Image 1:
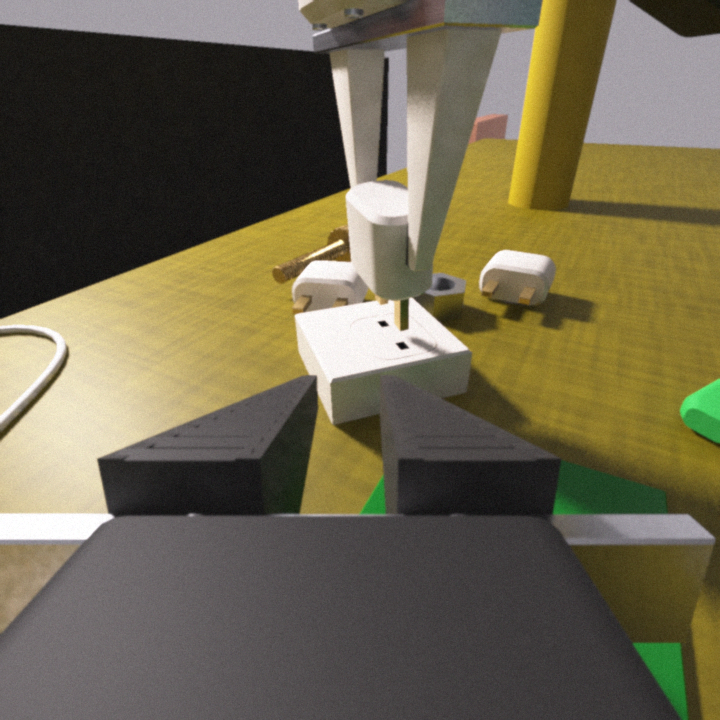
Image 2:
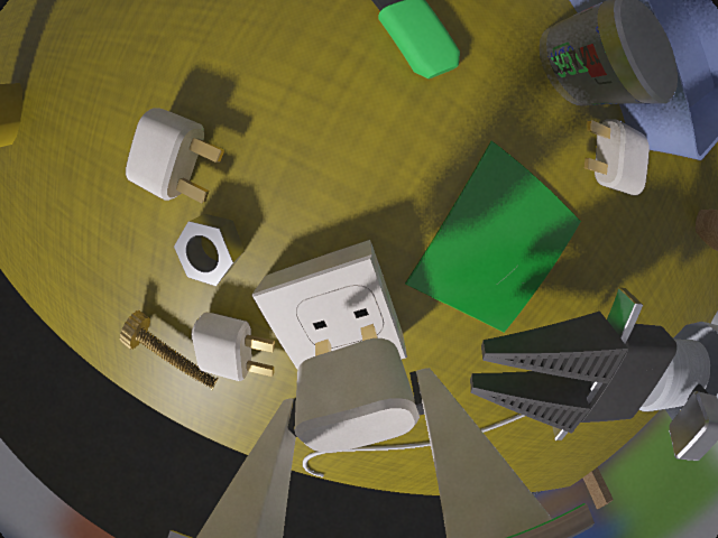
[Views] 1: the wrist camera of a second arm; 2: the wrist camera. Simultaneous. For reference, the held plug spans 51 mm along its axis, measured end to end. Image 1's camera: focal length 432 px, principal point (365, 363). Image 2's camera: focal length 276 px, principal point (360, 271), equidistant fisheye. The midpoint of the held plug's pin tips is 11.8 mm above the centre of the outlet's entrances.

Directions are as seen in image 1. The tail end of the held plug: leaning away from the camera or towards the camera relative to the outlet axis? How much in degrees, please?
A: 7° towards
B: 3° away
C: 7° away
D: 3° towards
A

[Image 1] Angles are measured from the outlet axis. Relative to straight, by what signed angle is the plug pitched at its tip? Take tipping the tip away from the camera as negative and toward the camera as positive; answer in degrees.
-7°

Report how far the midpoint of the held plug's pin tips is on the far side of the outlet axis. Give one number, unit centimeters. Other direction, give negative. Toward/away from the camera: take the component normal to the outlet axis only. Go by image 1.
-0.3

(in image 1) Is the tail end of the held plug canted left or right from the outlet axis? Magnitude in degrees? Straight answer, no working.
3° left
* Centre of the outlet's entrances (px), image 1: (392, 334)
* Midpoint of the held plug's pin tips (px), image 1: (391, 314)
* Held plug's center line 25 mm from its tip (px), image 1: (389, 262)
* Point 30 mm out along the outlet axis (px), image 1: (394, 272)
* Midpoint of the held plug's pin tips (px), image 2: (345, 335)
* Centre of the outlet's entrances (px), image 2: (340, 319)
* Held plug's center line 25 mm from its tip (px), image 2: (350, 376)
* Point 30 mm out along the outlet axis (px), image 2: (335, 360)
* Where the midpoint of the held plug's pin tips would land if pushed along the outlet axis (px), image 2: (346, 321)
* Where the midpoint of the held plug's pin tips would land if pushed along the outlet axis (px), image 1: (390, 337)

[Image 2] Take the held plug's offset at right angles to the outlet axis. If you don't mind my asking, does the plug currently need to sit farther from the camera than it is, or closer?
closer
